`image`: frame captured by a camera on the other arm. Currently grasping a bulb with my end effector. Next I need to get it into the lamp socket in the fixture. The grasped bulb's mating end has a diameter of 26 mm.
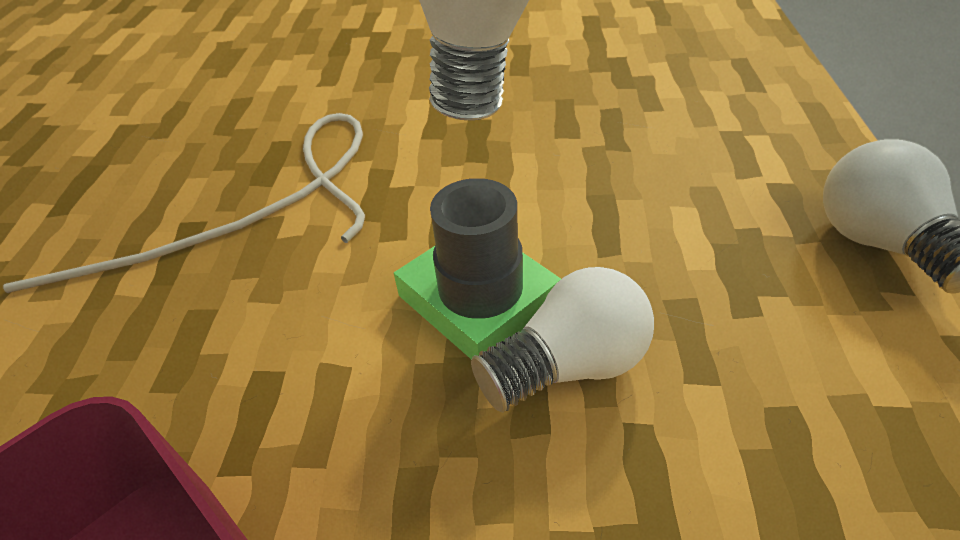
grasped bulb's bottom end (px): (465, 102)
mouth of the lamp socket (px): (473, 205)
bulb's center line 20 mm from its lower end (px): (469, 47)
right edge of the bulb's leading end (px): (498, 104)
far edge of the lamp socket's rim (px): (471, 185)
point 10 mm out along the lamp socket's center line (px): (472, 186)
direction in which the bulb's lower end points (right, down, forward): [-0.09, 0.71, 0.70]
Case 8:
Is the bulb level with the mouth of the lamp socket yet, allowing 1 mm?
no
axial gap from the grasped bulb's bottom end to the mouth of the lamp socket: 48.6 mm
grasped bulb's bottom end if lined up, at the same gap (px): (464, 99)
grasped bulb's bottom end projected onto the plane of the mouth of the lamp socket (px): (474, 208)
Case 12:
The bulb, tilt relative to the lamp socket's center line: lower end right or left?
left
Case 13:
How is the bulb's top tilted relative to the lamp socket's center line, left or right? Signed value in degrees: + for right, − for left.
8
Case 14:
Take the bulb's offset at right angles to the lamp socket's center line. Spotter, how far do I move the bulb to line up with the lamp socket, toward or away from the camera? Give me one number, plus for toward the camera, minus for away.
-2.2 mm
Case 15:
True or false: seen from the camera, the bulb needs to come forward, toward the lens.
False
